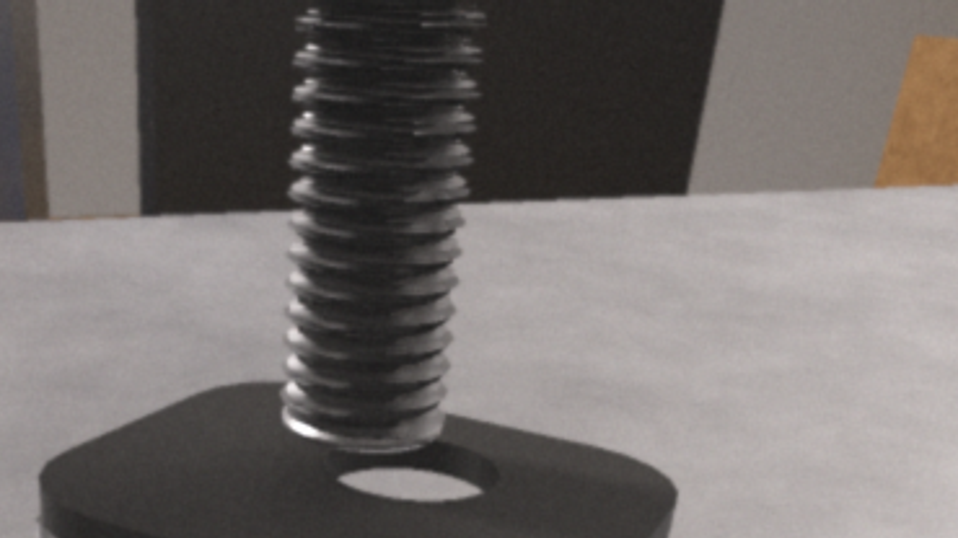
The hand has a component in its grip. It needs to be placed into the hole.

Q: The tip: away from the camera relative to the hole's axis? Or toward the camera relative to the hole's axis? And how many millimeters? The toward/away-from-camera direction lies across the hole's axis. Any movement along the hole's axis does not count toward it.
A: Away, 0.7 mm
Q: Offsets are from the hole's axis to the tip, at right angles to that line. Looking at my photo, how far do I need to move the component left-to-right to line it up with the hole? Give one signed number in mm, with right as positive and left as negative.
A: +6.5 mm
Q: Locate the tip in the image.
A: (361, 425)
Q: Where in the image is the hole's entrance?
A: (411, 466)
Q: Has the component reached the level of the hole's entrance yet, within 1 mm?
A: No
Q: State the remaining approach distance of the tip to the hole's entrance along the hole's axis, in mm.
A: 4.3 mm
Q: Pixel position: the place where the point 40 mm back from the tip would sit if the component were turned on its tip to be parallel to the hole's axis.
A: (388, 51)
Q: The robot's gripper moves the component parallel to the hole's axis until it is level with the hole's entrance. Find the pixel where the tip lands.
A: (359, 460)
